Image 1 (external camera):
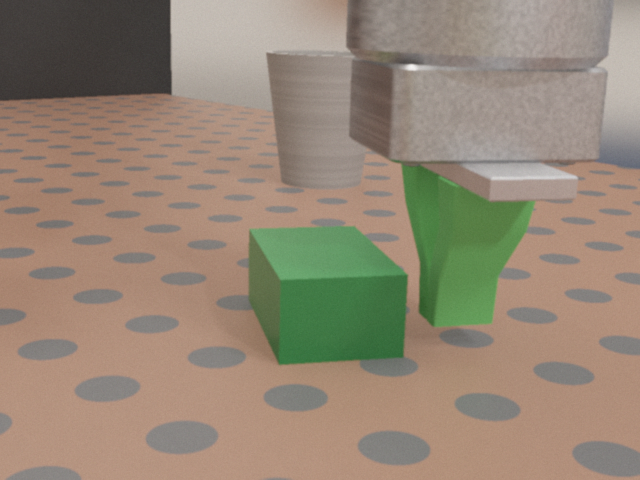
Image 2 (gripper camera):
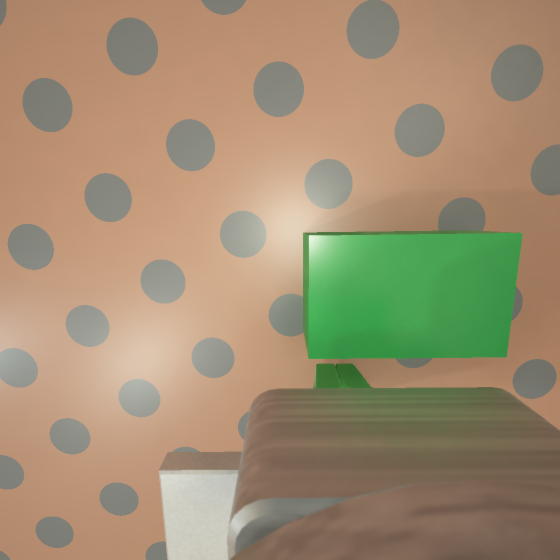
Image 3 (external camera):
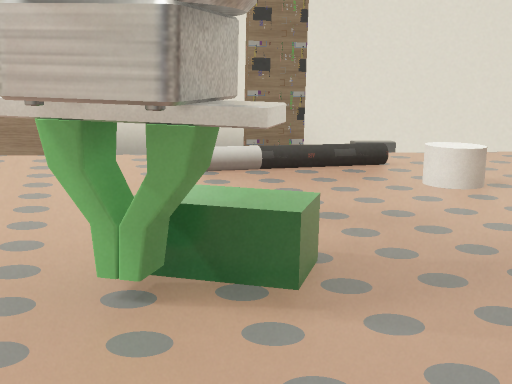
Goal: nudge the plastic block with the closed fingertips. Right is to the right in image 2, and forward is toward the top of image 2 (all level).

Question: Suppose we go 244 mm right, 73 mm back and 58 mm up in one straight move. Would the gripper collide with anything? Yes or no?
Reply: No
